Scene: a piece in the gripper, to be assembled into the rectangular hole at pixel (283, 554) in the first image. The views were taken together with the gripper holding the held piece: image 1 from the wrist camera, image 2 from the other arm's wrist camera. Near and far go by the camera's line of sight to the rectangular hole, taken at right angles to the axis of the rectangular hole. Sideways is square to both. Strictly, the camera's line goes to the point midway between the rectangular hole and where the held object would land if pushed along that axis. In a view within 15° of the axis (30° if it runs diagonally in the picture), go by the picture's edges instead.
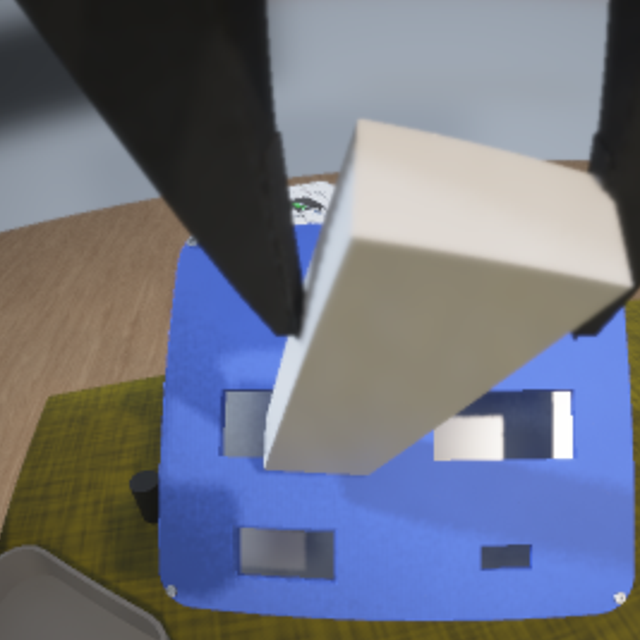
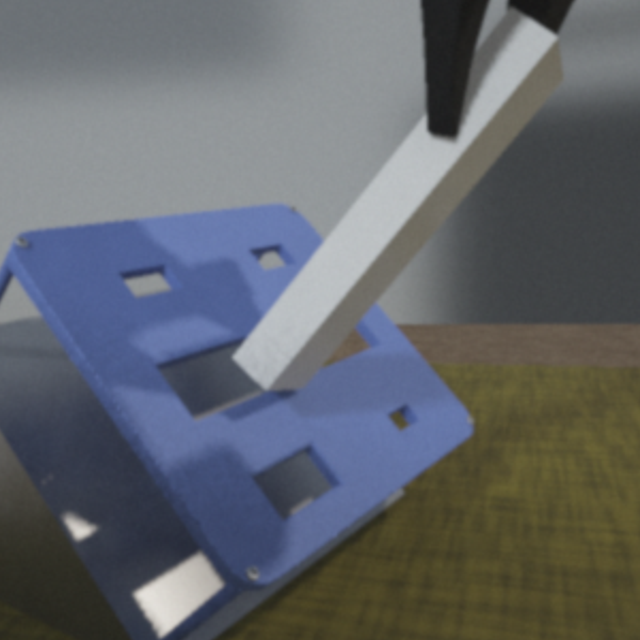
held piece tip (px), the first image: (317, 447)
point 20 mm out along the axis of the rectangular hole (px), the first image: (267, 562)
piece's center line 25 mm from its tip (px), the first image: (330, 429)
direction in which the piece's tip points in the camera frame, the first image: [-0.33, 0.33, 0.88]
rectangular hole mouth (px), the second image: (299, 479)
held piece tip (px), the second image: (269, 373)
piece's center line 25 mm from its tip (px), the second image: (313, 319)
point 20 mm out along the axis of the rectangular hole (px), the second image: (335, 447)
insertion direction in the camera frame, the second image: [-0.52, 0.60, 0.61]
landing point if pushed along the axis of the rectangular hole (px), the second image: (258, 385)
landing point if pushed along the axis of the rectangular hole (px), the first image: (321, 449)
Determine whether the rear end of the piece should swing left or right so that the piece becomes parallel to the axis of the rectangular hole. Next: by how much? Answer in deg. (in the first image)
19° left
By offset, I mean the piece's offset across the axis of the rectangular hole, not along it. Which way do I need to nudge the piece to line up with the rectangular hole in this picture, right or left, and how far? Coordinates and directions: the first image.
Left, 13 mm
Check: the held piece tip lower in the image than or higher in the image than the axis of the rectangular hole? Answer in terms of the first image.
higher
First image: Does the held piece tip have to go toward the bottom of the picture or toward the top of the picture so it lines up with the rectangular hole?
down
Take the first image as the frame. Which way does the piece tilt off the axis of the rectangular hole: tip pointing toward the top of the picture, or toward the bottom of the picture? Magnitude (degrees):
9° down
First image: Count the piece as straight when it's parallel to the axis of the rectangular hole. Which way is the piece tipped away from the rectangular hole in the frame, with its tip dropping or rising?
dropping
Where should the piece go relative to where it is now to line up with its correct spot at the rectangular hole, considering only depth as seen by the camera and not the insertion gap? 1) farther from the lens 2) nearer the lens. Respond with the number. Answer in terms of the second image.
2
